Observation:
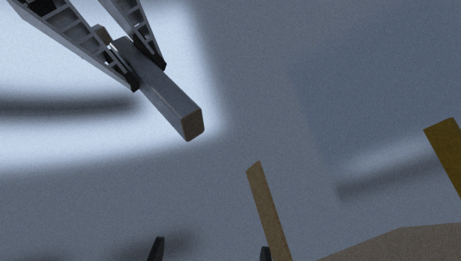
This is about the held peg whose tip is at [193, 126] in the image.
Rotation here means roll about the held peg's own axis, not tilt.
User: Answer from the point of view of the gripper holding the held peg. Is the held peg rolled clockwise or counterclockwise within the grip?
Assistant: Counterclockwise
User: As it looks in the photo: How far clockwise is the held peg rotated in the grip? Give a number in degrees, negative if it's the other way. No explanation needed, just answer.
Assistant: 7
